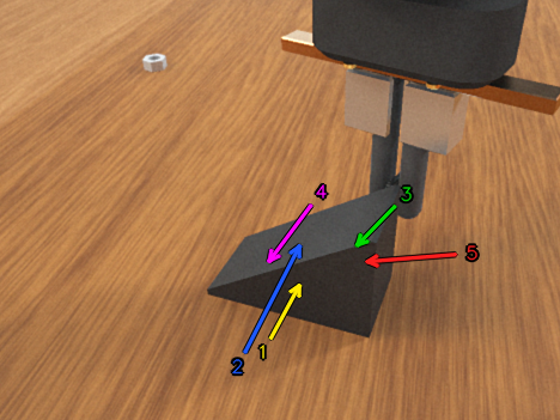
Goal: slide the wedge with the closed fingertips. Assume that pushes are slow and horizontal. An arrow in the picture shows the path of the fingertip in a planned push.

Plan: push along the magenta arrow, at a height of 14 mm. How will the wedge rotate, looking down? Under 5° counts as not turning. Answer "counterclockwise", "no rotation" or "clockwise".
counterclockwise
